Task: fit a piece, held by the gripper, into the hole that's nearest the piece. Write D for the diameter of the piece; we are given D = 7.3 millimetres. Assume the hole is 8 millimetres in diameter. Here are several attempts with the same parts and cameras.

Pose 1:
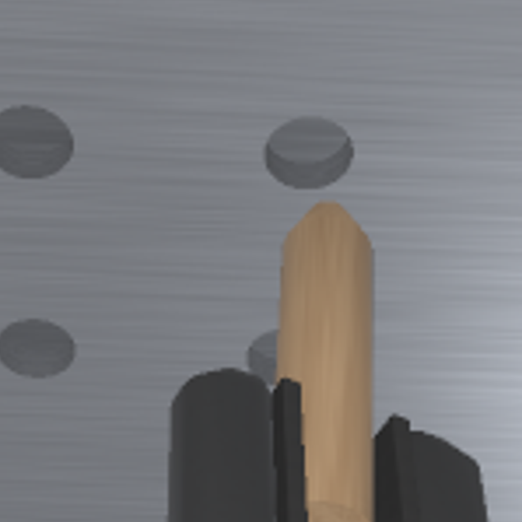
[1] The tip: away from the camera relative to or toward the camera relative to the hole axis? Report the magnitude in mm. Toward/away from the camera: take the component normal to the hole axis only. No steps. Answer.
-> 3 mm toward

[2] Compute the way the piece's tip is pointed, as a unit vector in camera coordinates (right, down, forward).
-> [0.07, -0.74, 0.67]

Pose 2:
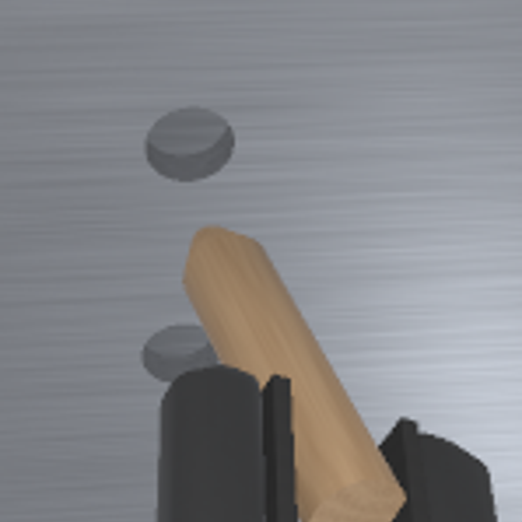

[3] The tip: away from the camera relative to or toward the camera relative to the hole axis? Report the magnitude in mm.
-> 0 mm

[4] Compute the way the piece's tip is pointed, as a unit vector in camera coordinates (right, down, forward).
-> [-0.30, -0.64, 0.71]

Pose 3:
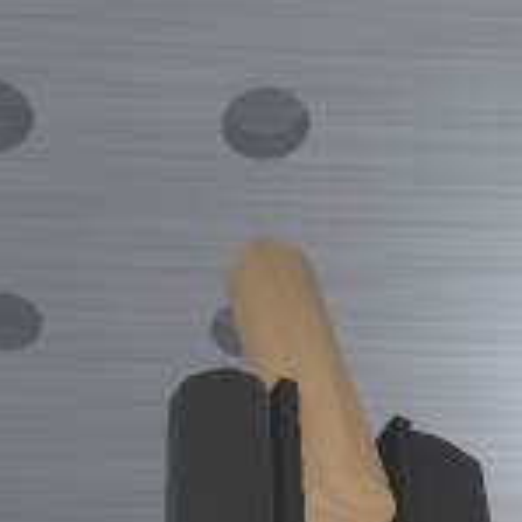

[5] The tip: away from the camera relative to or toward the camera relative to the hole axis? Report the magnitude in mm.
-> 1 mm away

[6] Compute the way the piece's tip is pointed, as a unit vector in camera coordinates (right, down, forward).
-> [-0.14, -0.61, 0.78]

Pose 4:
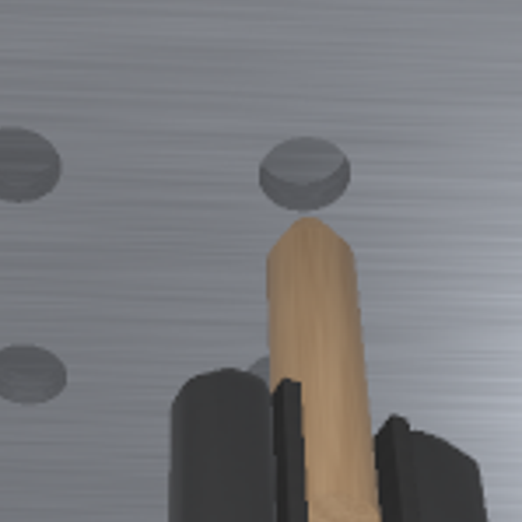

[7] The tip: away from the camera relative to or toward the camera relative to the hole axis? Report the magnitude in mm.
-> 0 mm

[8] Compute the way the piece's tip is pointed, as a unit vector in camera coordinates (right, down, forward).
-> [0.01, -0.69, 0.73]

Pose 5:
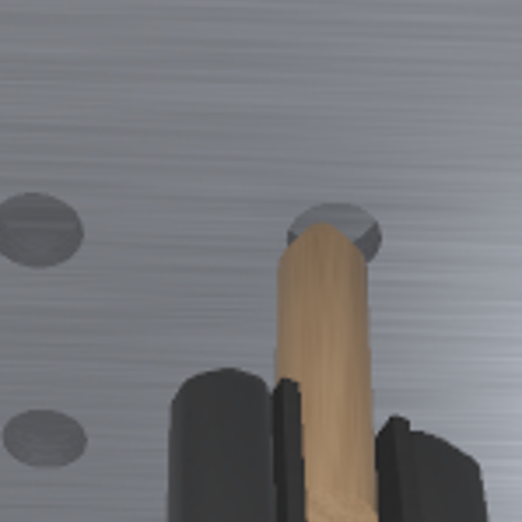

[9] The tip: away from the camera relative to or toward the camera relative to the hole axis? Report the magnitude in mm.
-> 1 mm toward

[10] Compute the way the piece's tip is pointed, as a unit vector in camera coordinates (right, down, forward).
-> [0.05, -0.67, 0.74]

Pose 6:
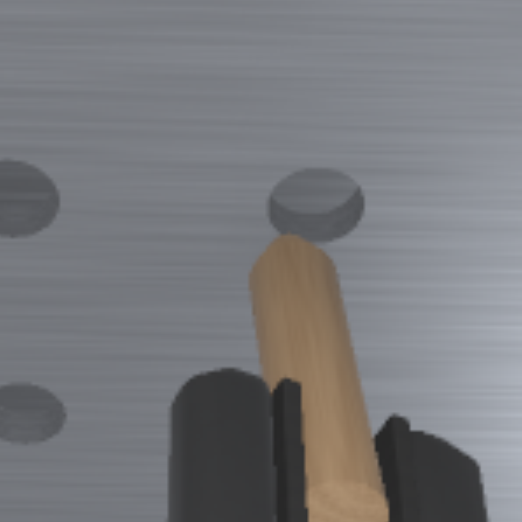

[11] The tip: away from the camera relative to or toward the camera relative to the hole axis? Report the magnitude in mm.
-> 4 mm away

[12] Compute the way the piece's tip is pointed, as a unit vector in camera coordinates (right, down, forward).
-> [-0.06, -0.63, 0.78]

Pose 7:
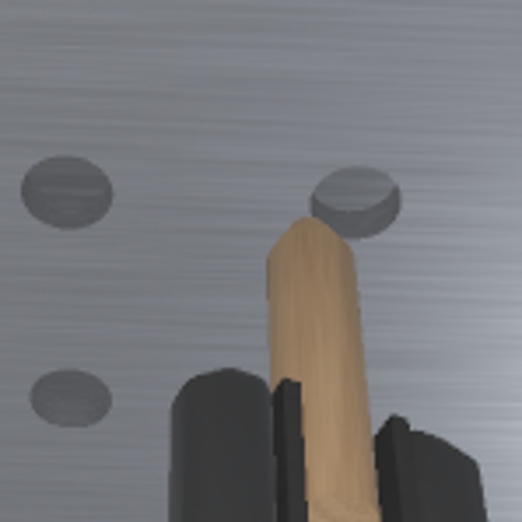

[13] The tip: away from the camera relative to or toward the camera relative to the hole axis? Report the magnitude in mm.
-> 3 mm toward

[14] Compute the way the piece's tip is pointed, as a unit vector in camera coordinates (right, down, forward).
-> [0.01, -0.69, 0.73]

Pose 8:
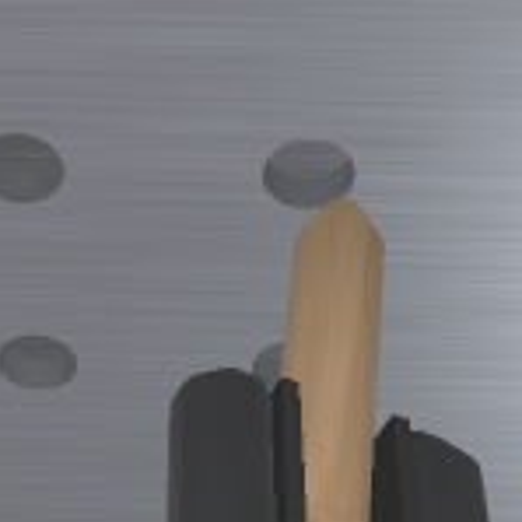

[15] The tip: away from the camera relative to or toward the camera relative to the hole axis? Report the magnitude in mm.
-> 2 mm toward

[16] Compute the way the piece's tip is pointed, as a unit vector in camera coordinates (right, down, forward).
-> [0.12, -0.75, 0.65]
